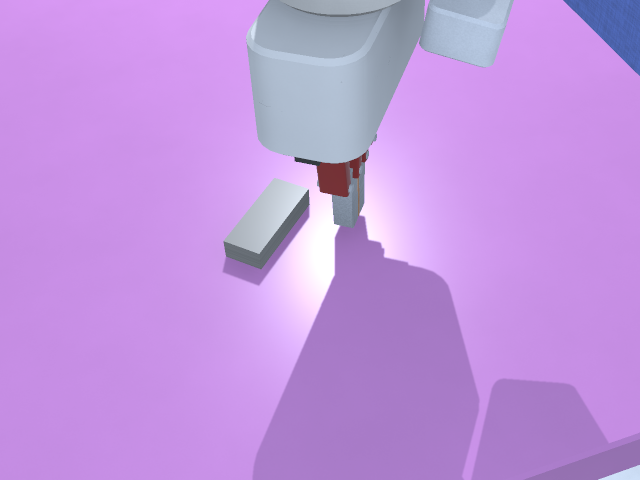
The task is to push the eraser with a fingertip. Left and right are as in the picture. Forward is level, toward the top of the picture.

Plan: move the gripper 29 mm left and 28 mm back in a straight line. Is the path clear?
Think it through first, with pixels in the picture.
Path of the gripper's tip: (349, 213) to (295, 251)
Height above the table: 6 mm to 6 mm
Nothing is in the way.
Answer: Yes.
